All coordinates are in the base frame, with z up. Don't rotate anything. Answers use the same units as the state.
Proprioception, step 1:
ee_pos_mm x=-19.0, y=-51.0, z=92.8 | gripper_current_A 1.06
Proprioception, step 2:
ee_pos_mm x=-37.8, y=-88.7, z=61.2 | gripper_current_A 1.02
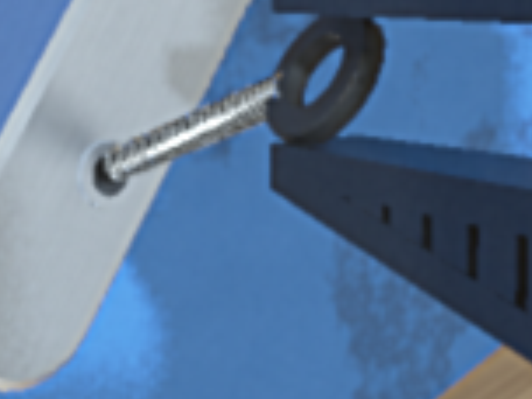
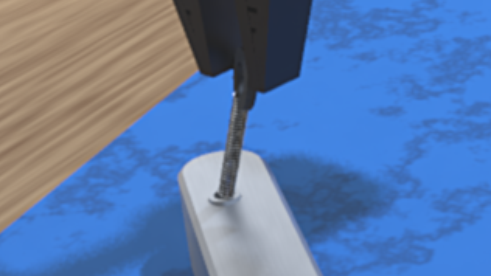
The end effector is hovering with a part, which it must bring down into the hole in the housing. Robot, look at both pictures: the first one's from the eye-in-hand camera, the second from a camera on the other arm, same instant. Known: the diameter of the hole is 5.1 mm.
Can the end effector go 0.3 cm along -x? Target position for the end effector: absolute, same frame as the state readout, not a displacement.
x=-40.8, y=-88.7, z=61.2
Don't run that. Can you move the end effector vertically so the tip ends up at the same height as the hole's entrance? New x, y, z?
x=-37.8, y=-88.7, z=60.4
